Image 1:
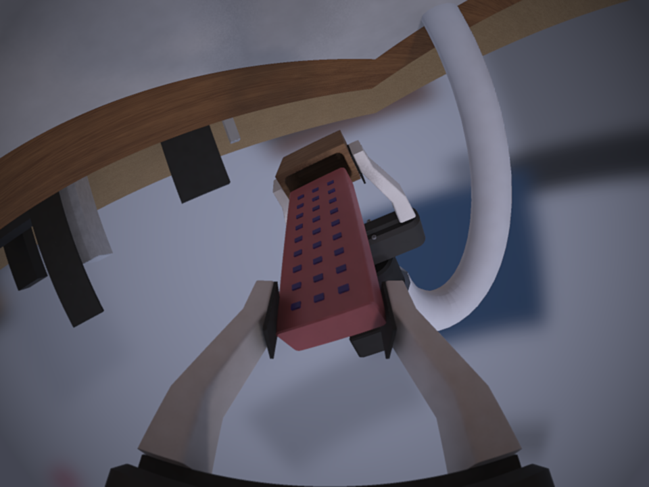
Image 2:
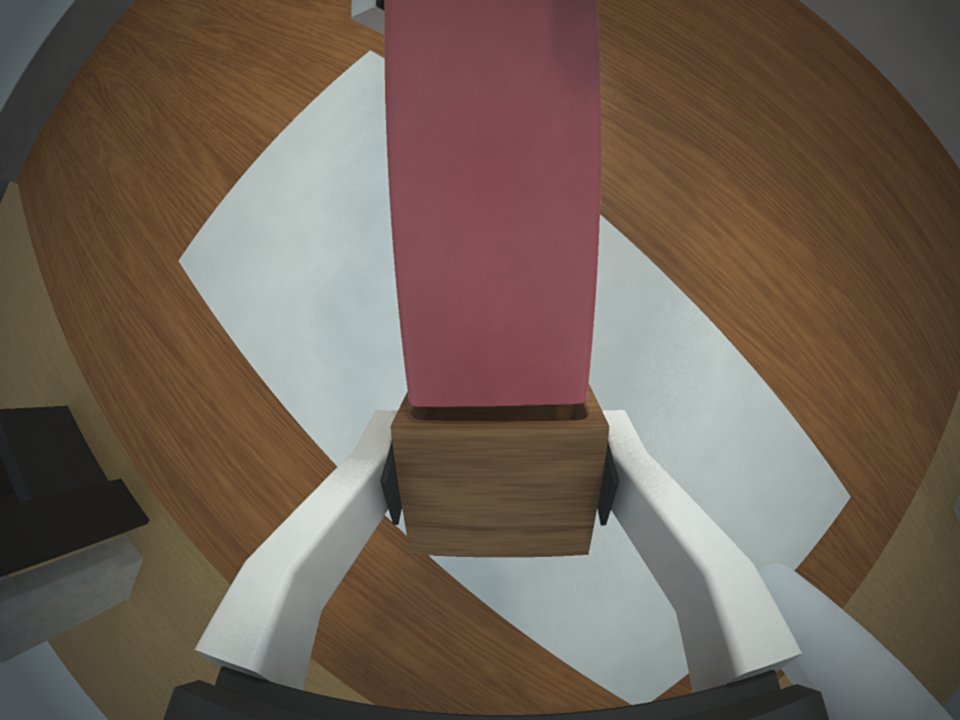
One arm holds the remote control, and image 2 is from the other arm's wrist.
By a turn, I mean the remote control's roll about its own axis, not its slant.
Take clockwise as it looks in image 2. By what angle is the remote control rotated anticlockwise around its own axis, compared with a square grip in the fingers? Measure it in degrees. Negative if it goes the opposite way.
27
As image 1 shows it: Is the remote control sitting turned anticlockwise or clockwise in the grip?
Anticlockwise
